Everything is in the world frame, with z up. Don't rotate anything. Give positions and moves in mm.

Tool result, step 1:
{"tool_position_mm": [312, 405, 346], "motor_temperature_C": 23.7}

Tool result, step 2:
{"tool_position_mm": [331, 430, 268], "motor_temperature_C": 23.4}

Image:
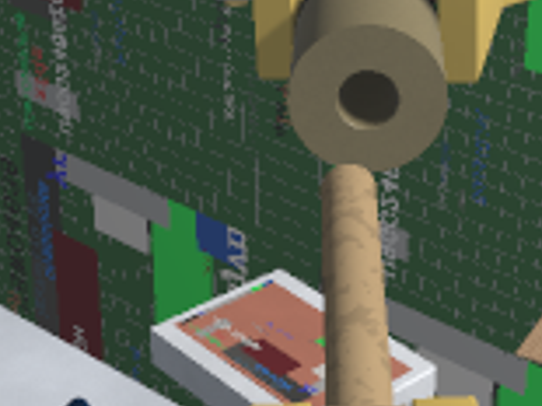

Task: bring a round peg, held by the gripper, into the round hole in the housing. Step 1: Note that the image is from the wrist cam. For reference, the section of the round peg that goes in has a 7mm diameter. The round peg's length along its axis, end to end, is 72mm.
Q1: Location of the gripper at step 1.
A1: [312, 405, 346]
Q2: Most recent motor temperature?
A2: 23.4 C
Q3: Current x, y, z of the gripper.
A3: [331, 430, 268]
